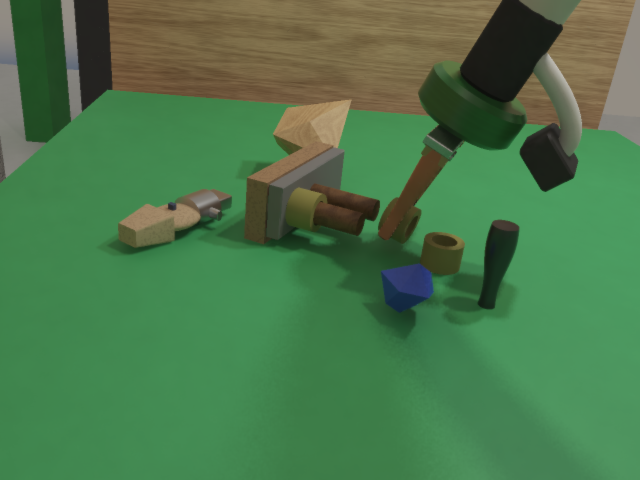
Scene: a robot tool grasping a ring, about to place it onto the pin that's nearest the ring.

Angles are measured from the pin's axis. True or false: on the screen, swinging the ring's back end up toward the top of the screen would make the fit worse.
False
